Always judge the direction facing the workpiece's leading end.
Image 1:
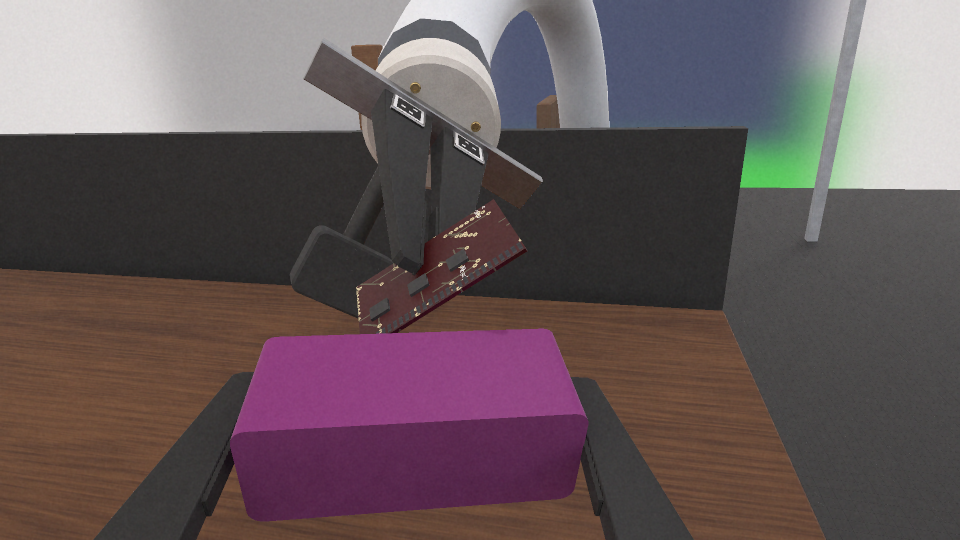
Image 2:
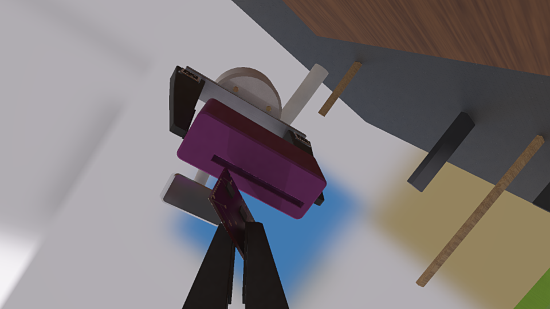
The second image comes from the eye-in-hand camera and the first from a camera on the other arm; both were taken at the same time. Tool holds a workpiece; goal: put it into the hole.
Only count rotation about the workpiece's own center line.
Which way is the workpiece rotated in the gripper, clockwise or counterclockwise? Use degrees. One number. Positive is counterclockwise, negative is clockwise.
-26

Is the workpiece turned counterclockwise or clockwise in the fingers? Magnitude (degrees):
26° clockwise
